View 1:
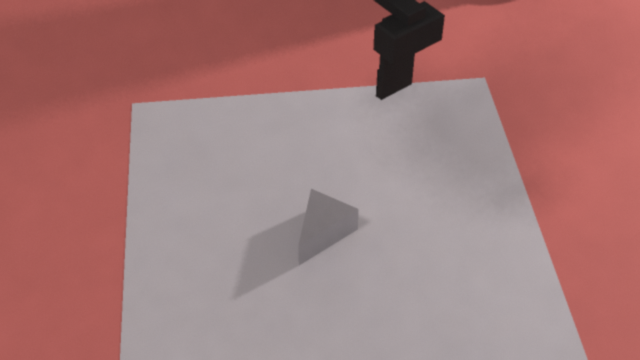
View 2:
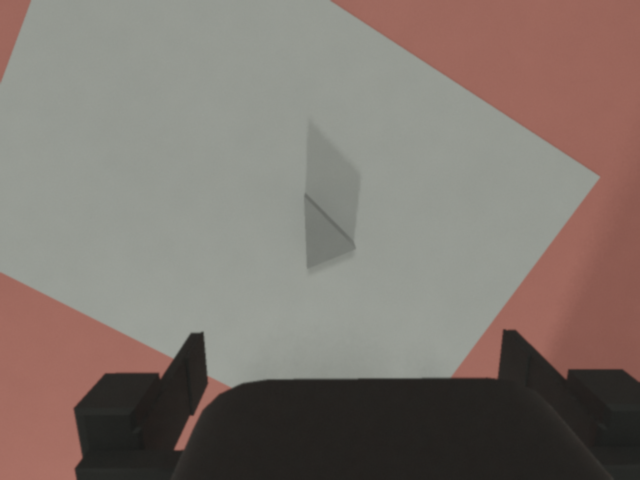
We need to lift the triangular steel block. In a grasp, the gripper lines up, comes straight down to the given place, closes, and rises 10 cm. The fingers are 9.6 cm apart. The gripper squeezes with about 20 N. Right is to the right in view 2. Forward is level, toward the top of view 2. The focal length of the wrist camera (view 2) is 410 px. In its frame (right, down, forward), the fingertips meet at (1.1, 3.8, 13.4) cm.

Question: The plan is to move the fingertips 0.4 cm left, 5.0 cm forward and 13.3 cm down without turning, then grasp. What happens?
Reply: The fingers miss it, and close on air.
